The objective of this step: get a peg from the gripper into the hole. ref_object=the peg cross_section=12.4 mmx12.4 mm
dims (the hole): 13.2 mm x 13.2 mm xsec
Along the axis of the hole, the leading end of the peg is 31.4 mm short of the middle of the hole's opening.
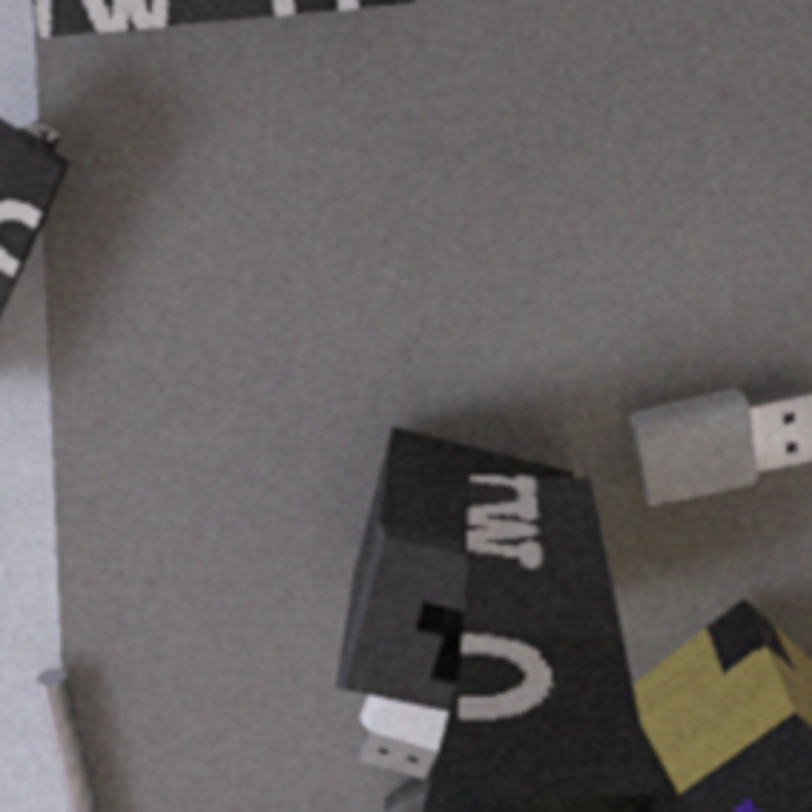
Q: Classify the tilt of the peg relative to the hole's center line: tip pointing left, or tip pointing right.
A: right
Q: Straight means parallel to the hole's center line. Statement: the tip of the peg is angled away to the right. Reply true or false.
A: true
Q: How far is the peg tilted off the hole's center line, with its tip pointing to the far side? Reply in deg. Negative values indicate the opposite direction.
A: 2.4
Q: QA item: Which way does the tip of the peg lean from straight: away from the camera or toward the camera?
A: The tip leans 2.4° away from the camera.
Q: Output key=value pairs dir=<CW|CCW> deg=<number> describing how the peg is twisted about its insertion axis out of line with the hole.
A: dir=CCW deg=14.9
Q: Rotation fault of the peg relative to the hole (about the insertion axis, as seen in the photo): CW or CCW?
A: CCW
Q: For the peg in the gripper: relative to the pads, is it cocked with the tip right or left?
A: right
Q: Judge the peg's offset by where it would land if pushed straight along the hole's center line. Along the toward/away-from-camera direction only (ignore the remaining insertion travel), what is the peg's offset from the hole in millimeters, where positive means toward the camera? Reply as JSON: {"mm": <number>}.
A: {"mm": 37}
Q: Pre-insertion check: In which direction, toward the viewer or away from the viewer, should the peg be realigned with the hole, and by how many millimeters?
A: Away from the viewer, 37 mm
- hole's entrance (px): [455, 648]
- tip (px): [528, 530]
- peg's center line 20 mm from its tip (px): [534, 629]
